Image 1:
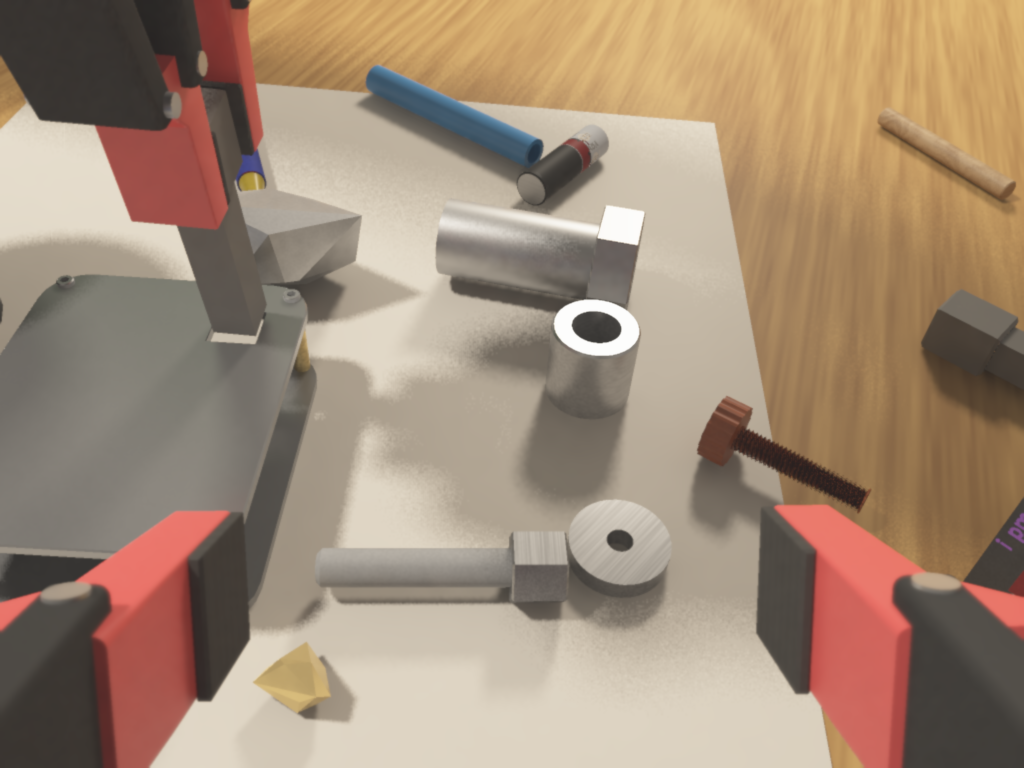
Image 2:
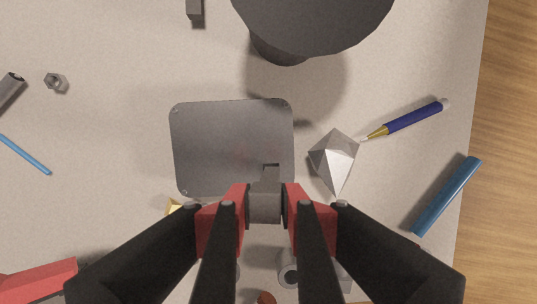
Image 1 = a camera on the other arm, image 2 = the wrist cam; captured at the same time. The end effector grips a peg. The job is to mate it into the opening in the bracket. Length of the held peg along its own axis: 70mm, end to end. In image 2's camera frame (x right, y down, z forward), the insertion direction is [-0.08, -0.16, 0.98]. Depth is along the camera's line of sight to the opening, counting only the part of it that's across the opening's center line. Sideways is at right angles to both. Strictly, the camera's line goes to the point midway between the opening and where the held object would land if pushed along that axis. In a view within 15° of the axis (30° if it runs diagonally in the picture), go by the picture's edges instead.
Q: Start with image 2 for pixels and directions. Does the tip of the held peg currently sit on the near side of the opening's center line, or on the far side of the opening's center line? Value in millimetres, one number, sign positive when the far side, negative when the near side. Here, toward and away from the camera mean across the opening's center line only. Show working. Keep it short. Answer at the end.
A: Image 2: tip at (272, 173), opening at (271, 171)
Image 1: tip at (240, 318), opening at (236, 326)
Let g be the gap along the axis, d the offset away from image 2's camera, and s the offset to the right in image 2
s ≈ 0.4 mm
In image 2 it looks 1.9 mm out along the axis: 0.26 g + 0.97 d = 1.9
In image 1 it looks 2.0 mm out along the axis: 0.77 g - 0.05 d + 0.63 s = 2.0
Solving: g = 2.4 mm, d = 1.3 mm
Answer: 1.3
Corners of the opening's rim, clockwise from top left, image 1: (219, 309), (266, 312), (254, 343), (206, 340)
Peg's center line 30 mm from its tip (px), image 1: (216, 239)
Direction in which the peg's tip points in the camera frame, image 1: [-0.04, 0.60, 0.80]
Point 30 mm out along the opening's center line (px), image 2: (275, 182)
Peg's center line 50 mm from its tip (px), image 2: (267, 195)
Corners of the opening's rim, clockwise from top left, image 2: (262, 164), (279, 163), (279, 178), (263, 180)
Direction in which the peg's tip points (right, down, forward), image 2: [0.08, -0.16, 0.98]
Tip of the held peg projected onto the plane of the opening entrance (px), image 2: (272, 172)
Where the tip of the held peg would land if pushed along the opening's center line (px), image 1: (241, 324)

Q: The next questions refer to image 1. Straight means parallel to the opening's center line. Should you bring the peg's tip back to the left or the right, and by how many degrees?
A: The left, 4°
